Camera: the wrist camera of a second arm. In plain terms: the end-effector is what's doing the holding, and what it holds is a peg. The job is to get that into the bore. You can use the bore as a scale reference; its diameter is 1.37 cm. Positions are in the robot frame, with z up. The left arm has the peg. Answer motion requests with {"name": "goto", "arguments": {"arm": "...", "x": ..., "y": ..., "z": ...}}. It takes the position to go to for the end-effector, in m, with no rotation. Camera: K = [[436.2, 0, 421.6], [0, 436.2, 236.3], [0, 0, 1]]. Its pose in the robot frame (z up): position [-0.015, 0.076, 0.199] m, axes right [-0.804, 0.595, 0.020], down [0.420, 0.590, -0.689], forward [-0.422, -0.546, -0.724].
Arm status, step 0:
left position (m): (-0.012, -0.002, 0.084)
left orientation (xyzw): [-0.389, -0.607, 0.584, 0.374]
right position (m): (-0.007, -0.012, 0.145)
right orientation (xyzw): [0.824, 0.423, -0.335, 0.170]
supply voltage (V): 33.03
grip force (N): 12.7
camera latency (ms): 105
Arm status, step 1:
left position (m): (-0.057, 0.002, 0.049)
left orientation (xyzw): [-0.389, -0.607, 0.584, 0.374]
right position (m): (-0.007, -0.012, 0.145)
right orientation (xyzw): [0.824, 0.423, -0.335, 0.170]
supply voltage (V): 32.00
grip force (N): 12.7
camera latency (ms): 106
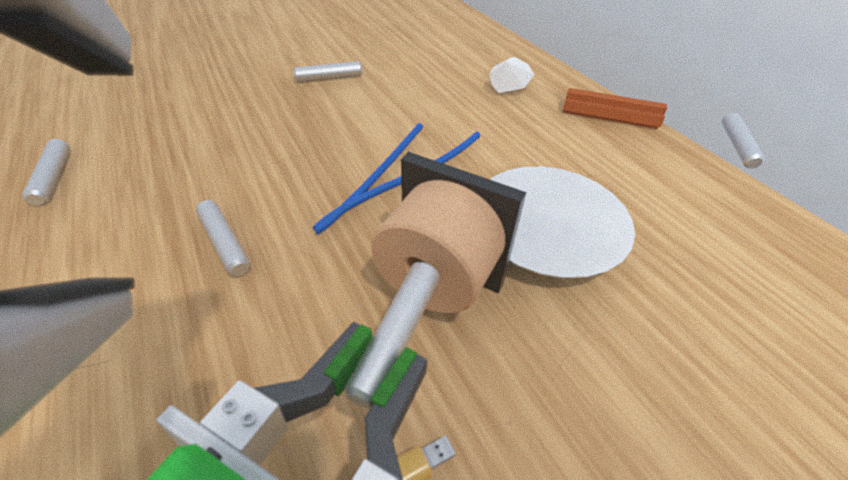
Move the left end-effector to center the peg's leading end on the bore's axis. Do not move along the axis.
{"name": "goto", "arguments": {"arm": "left", "x": -0.054, "y": -0.005, "z": 0.038}}

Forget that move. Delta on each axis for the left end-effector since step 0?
(-0.045, 0.004, -0.035)
